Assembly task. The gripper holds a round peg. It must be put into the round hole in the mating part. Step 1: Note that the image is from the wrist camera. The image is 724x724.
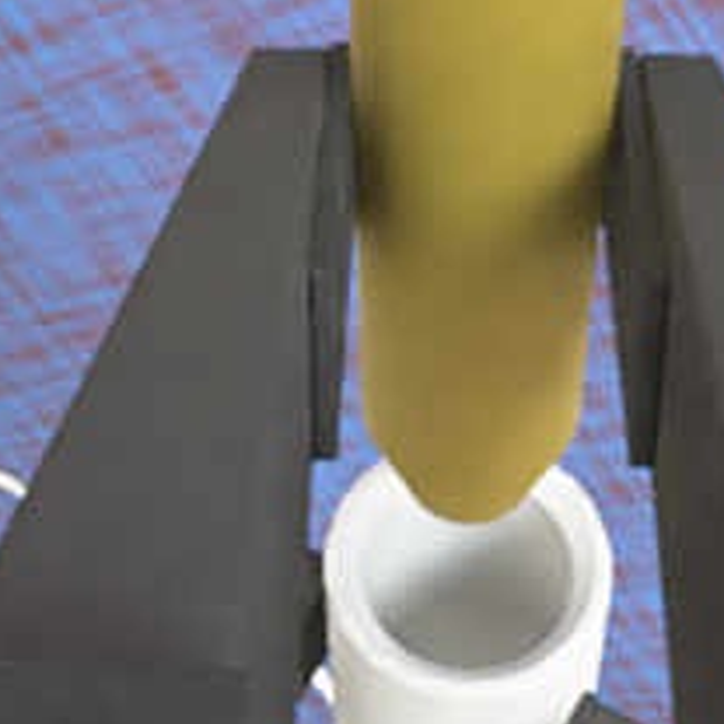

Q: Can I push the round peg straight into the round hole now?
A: Yes. It's lined up and straight, so guide it straight in.
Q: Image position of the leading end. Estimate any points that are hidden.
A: (467, 465)
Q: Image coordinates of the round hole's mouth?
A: (467, 558)
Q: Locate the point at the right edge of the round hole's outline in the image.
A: (576, 564)
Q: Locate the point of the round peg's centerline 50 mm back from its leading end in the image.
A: (481, 116)
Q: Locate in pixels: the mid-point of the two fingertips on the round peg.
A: (480, 131)
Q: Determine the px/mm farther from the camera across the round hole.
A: 9.4
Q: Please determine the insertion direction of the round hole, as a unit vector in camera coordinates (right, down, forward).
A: [0.01, 0.69, 0.72]
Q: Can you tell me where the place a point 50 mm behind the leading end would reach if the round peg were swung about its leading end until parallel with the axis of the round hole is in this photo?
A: (482, 116)
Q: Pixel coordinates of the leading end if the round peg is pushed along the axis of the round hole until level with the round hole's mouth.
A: (463, 554)
